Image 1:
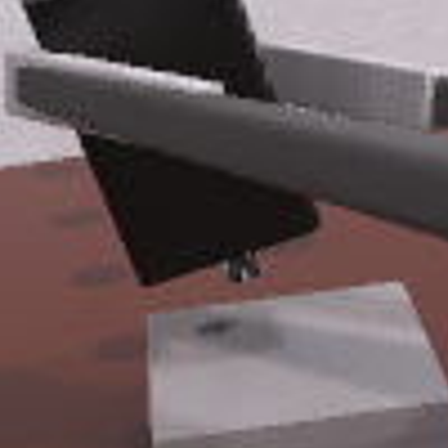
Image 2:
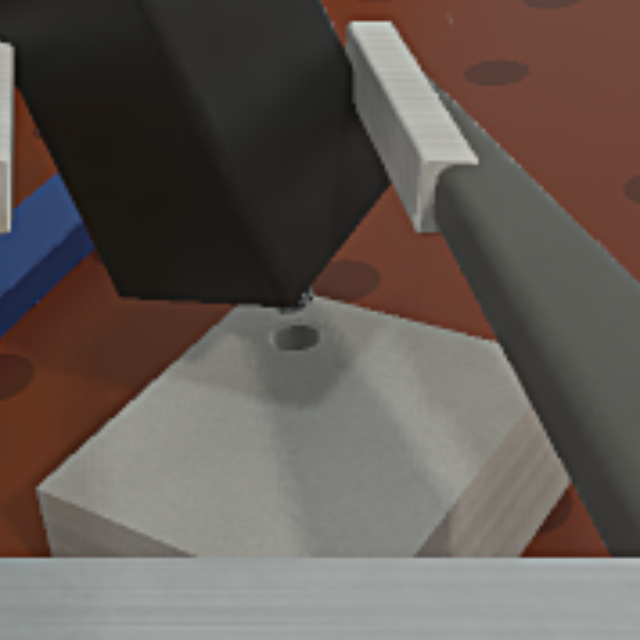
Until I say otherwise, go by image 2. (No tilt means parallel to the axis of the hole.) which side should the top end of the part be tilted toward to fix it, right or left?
right
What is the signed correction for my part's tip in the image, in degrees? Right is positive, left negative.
-15°
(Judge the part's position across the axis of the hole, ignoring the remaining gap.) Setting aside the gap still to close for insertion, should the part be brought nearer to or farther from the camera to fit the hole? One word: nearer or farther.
farther
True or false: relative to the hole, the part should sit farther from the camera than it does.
True
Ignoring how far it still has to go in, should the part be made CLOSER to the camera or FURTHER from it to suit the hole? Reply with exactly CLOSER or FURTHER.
FURTHER
